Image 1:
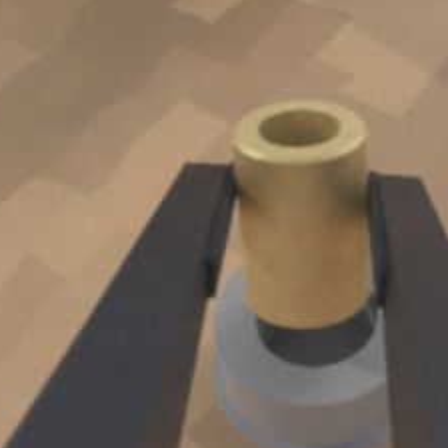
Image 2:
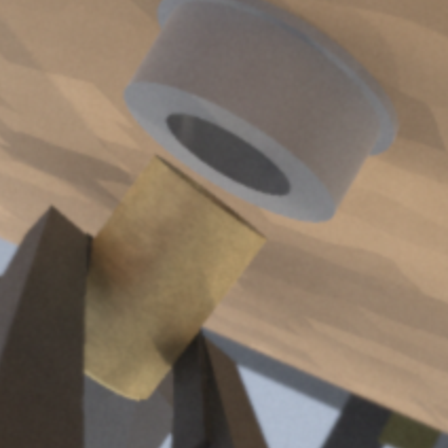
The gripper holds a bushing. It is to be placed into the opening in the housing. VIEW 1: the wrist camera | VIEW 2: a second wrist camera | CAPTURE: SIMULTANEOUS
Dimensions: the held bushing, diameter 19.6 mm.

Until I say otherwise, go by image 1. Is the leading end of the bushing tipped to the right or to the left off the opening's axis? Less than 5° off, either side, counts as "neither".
neither

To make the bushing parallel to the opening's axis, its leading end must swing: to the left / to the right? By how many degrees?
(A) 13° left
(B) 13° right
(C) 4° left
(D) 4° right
D

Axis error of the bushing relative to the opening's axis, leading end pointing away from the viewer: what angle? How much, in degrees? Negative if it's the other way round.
-18

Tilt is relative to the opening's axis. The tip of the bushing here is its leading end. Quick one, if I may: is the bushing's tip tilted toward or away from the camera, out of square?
Toward
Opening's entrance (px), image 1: [316, 315]
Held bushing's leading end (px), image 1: [307, 291]
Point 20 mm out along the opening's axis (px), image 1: [306, 235]
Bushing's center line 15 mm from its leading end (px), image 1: [303, 209]
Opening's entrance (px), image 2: [228, 155]
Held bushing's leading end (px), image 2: [211, 196]
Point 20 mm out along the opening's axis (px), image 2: [155, 278]
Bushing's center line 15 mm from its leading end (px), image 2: [147, 283]
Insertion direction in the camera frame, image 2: [0.50, -0.86, 0.13]
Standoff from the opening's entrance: 0.0061 m
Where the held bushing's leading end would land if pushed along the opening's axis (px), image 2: [233, 159]
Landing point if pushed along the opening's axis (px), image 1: [310, 314]
